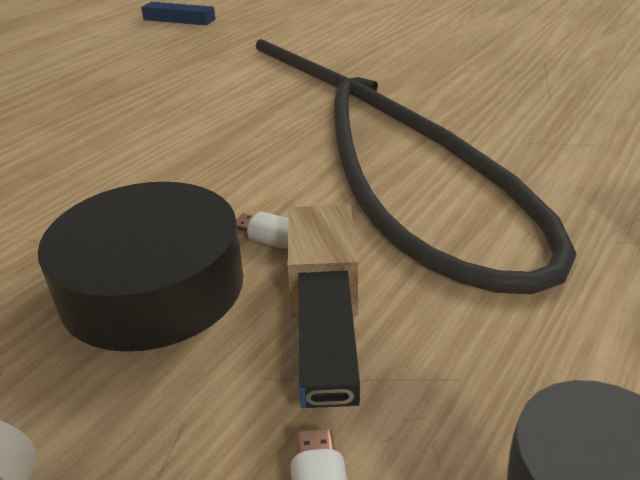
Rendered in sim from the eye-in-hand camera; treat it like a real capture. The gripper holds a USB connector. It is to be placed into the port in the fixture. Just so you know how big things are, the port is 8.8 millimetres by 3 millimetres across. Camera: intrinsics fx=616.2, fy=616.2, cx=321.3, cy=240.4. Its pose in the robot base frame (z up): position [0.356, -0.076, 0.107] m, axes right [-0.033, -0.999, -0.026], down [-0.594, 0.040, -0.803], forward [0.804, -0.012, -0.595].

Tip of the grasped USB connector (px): (313, 432)
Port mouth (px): (329, 397)
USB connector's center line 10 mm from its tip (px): (318, 473)
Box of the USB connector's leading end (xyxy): [295, 428, 332, 437]
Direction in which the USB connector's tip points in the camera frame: [-0.11, -0.59, 0.80]
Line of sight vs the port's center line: 51°
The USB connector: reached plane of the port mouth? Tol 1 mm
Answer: No
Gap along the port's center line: 6.3 mm
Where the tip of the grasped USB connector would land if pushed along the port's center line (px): (313, 409)
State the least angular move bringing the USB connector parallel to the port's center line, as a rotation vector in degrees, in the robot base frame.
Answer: [0, 0, -4]
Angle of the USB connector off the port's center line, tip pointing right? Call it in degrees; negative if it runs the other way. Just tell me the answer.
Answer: -4
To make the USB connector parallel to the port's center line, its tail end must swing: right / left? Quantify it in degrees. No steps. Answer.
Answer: 4° left
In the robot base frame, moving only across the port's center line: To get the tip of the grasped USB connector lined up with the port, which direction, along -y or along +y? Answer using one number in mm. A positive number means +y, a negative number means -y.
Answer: -3.9
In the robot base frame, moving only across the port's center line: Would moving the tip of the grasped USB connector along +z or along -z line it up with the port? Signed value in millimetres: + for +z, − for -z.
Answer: 4.2
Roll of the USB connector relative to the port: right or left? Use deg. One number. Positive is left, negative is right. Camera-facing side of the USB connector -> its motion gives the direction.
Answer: -1
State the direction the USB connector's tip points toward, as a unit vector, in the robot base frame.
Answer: [1.00, 0.07, 0.00]
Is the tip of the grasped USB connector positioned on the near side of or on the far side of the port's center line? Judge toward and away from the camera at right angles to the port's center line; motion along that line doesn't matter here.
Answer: Far side
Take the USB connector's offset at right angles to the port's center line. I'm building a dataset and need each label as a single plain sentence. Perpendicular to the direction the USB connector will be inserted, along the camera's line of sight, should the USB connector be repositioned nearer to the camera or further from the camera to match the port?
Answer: It should be repositioned nearer to the camera.
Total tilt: 4°
